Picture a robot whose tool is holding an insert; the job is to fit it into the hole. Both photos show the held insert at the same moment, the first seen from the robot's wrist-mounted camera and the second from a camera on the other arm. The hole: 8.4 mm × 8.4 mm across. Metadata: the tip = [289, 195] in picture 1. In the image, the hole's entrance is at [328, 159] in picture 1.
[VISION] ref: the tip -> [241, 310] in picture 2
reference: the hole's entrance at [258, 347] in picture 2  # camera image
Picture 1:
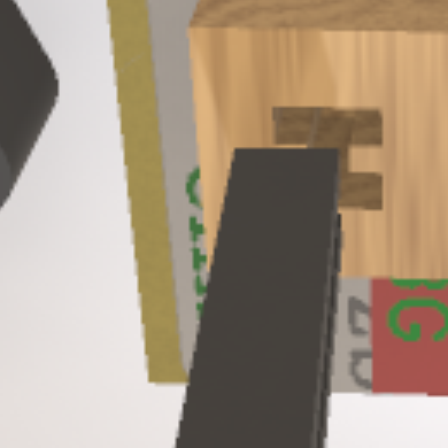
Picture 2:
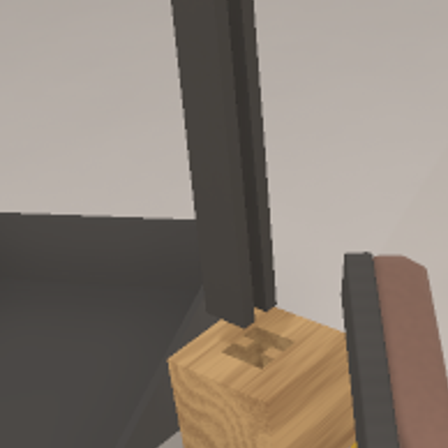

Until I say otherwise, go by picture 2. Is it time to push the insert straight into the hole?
No. Shift the insert 1.8 mm right and 1.6 mm toward the camera. Then guide it straight in.
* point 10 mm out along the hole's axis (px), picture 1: [316, 217]
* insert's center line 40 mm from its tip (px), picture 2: [219, 73]
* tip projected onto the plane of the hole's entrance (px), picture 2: [246, 342]
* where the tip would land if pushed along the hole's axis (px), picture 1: [297, 160]
